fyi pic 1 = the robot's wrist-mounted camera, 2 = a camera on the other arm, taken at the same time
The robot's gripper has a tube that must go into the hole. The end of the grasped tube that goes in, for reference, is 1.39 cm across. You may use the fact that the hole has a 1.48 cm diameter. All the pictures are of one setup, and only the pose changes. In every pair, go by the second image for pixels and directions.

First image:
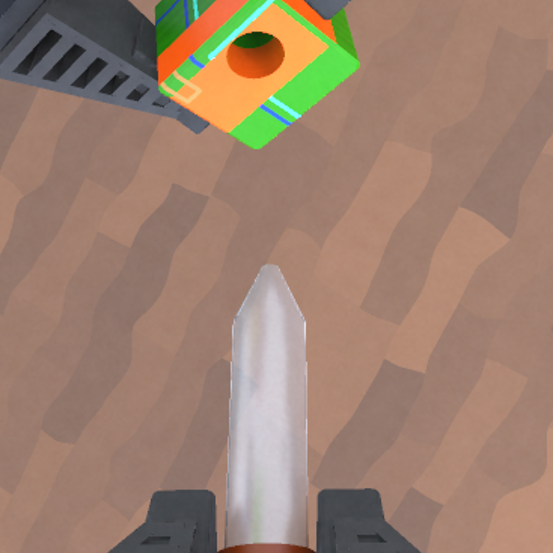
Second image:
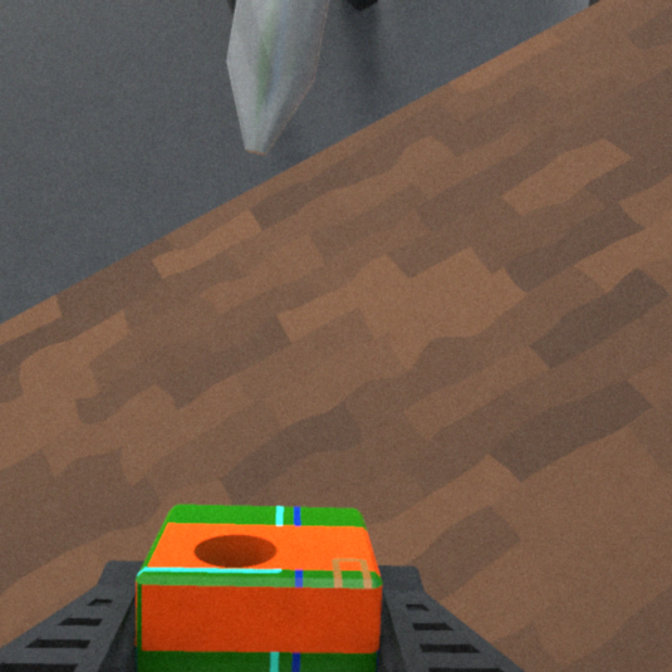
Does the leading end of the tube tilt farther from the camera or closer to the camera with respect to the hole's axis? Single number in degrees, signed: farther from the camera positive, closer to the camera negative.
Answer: 2.1
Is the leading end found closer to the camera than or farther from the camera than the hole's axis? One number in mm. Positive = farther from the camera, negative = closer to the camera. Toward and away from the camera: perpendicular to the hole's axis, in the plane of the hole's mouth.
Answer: -4.2
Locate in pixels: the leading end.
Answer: (256, 152)

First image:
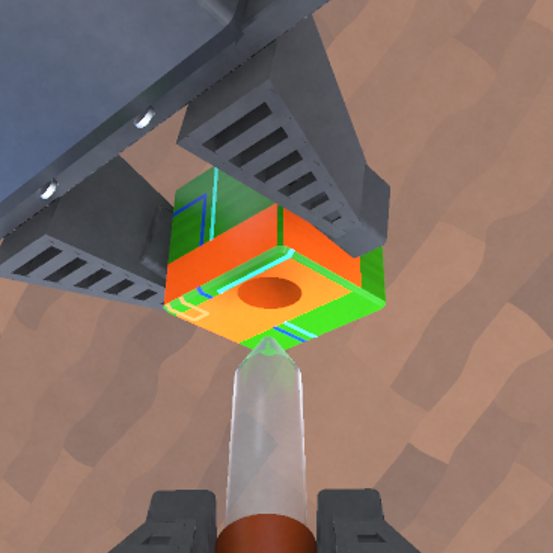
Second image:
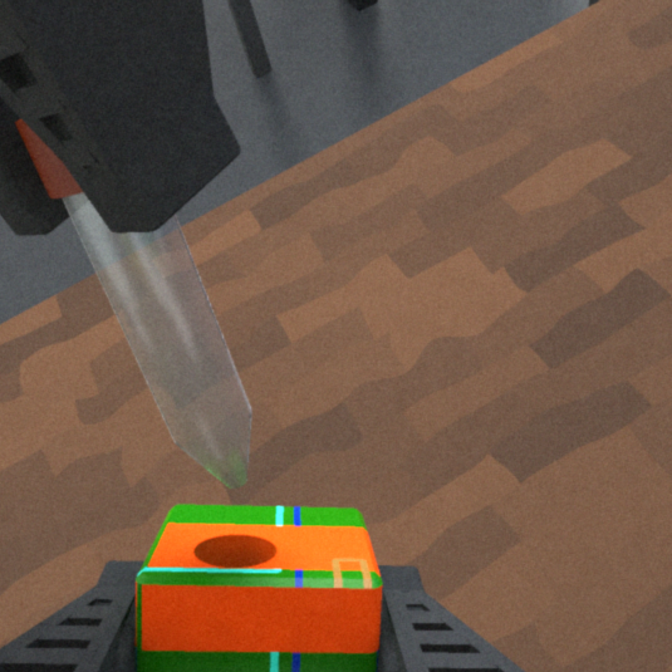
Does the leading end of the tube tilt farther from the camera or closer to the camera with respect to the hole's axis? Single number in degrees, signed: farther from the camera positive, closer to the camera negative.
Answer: 17.5
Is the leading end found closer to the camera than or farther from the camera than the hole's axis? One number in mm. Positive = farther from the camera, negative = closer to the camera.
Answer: 0.0
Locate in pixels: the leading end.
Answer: (237, 482)

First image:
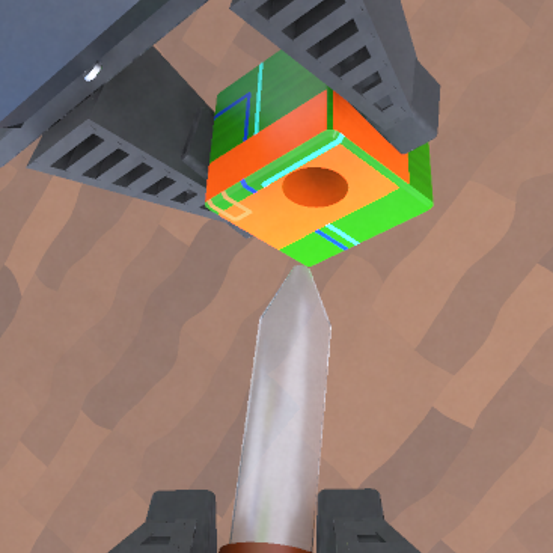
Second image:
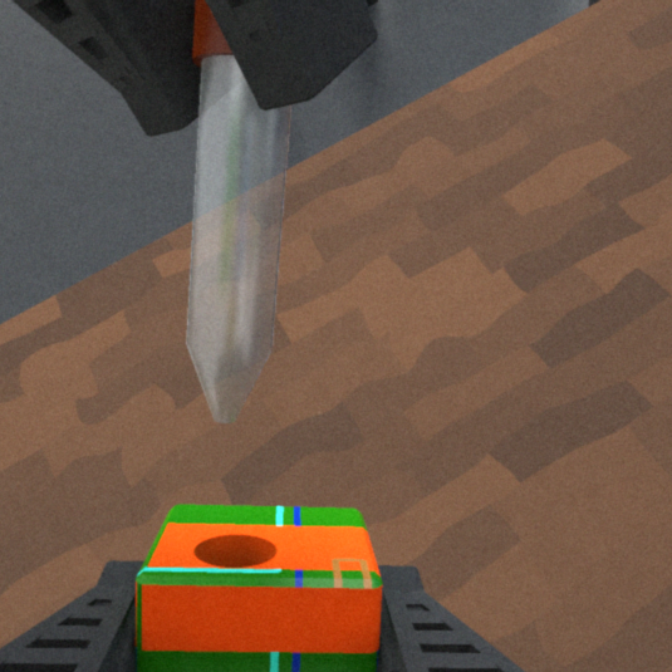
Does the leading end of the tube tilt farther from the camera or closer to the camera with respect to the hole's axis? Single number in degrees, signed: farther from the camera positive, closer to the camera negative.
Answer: 2.9
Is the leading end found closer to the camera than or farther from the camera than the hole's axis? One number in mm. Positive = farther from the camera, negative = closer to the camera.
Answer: -5.4
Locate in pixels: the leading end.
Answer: (224, 420)

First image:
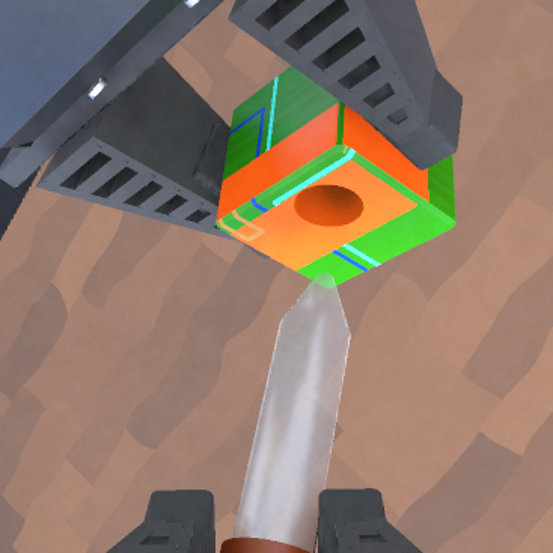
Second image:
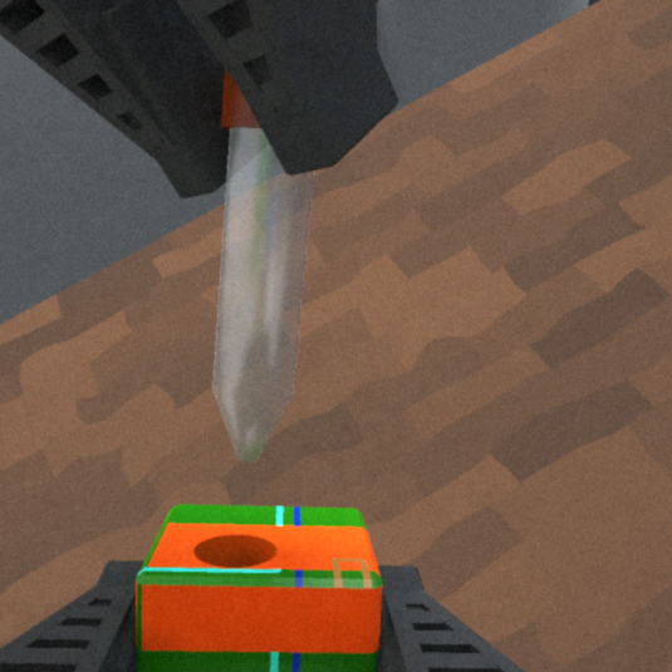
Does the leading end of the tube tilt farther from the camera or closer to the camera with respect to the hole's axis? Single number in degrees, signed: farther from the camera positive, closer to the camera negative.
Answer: 5.8
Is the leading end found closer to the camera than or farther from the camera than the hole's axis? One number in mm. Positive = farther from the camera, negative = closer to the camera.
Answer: 1.6
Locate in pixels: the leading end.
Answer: (247, 458)

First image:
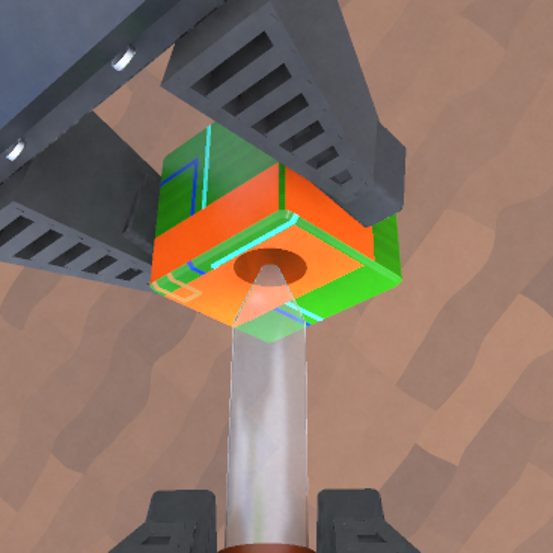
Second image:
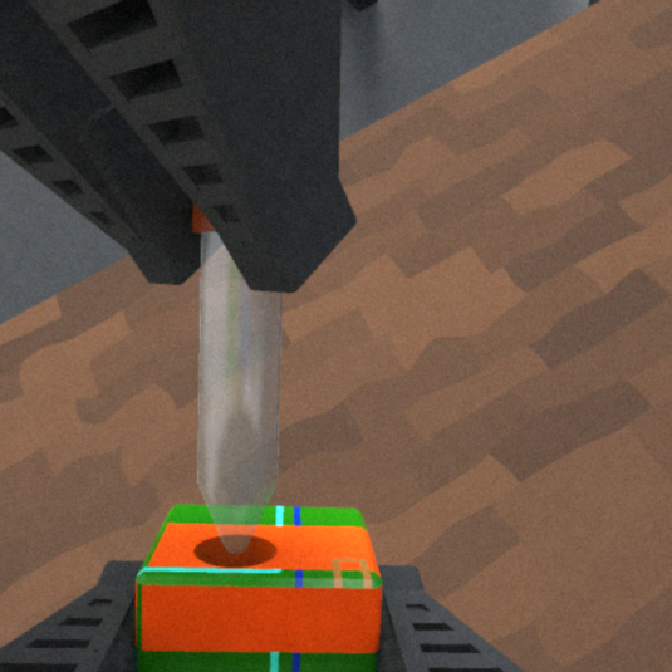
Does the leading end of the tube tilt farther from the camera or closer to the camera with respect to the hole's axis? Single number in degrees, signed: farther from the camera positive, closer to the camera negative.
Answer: 0.0
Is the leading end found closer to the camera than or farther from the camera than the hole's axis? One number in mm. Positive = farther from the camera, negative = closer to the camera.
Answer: 0.0
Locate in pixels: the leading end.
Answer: (235, 549)

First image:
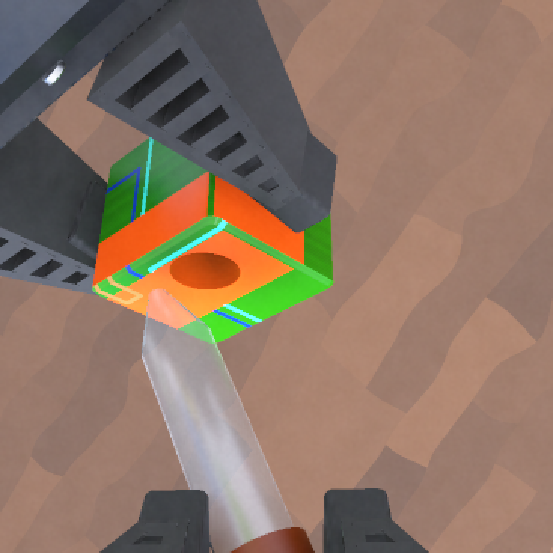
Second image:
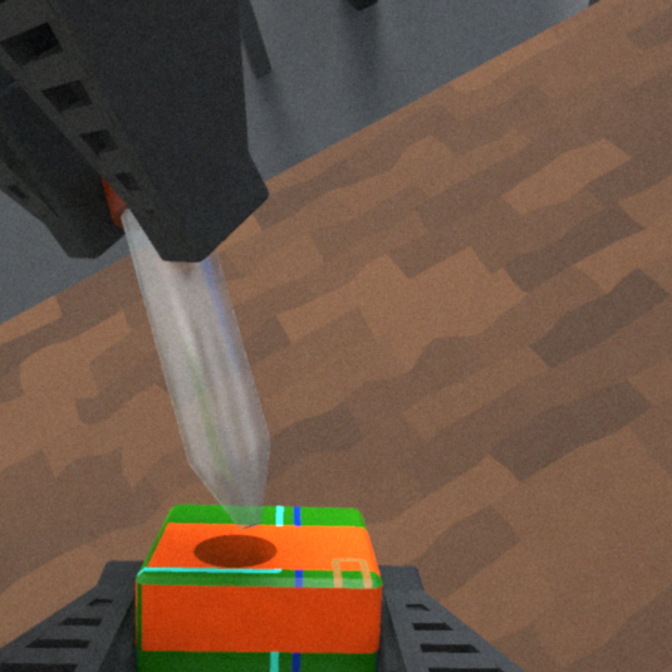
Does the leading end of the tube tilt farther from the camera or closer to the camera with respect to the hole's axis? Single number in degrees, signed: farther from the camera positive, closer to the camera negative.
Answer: -15.3
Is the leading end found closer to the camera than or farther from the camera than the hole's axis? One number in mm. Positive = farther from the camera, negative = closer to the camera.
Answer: -9.6
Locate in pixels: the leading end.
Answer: (250, 526)
